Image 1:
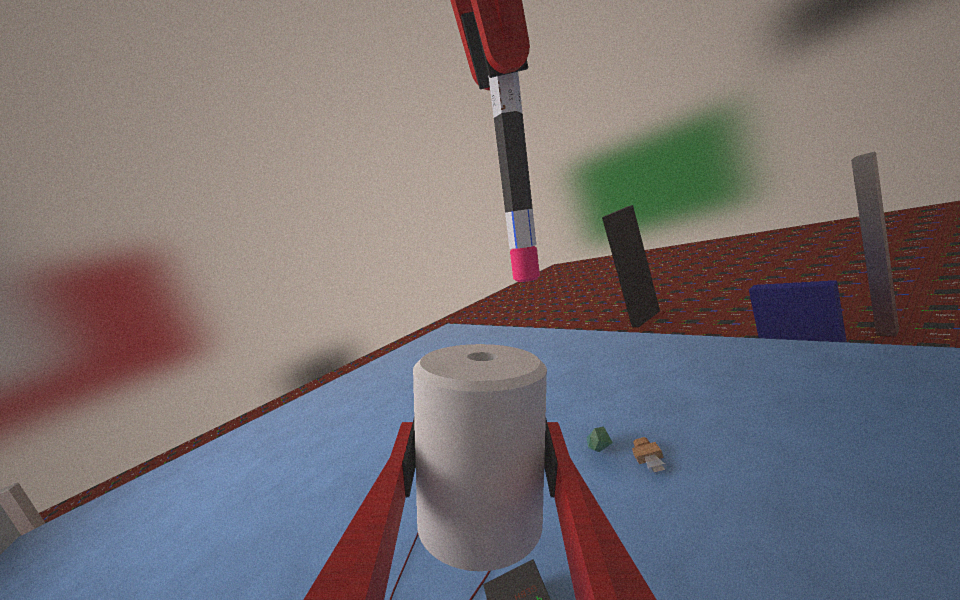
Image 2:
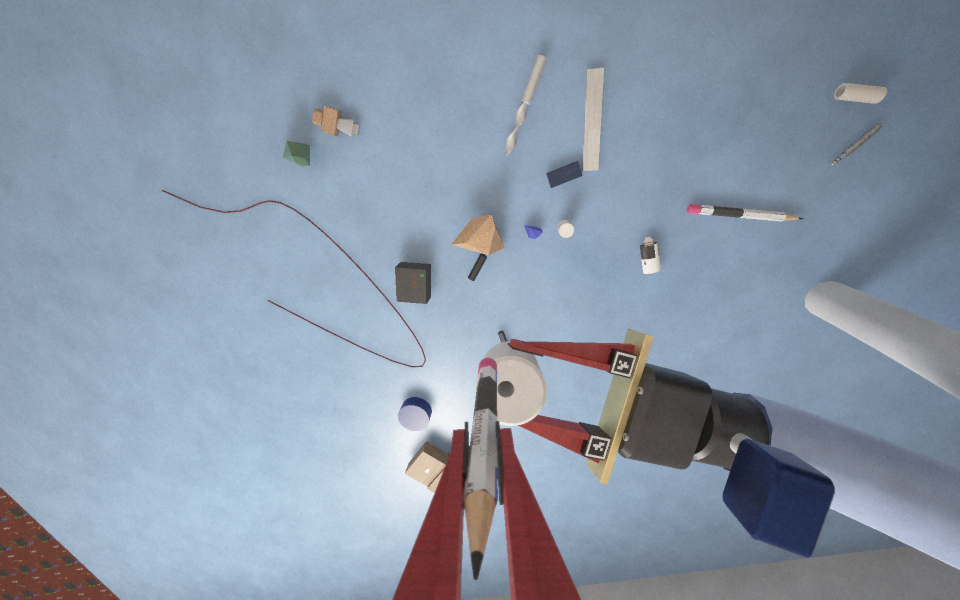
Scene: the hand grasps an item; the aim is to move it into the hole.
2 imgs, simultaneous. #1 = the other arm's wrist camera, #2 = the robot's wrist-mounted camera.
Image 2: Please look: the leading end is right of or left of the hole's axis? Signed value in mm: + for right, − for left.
-9.7
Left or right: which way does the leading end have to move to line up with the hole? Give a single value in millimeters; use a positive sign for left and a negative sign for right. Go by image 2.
-9.7
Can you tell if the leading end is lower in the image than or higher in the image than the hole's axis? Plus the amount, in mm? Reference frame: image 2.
Higher, 19.9 mm
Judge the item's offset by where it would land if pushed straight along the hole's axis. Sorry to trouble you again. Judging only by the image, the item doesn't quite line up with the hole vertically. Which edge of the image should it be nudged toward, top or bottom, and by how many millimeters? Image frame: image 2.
Bottom, 19.9 mm
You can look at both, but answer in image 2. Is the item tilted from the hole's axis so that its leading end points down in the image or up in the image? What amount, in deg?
Up, 9°
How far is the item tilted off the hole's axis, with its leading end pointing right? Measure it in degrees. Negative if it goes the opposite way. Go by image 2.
-1
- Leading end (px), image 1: x=526, y=279
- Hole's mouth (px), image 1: x=482, y=356
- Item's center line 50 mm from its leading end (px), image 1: x=510, y=136
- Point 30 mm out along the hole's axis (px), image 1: x=482, y=267
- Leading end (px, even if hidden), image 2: x=488, y=365
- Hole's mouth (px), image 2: x=505, y=389
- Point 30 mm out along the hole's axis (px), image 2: x=505, y=405
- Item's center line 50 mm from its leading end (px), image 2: x=485, y=411
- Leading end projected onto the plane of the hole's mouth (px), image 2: x=489, y=356
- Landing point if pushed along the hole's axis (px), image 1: x=525, y=345
